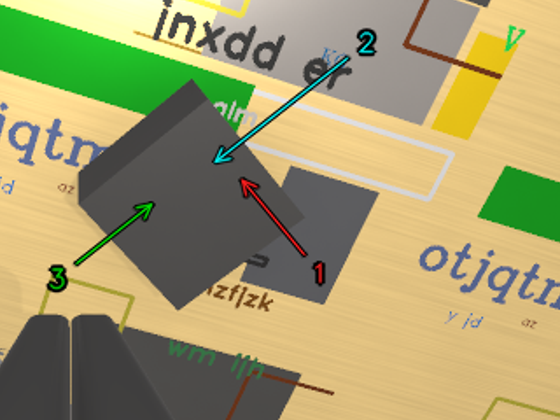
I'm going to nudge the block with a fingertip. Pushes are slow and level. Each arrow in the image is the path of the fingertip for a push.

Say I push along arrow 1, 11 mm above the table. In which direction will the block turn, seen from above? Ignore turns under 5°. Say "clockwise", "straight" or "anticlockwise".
anticlockwise
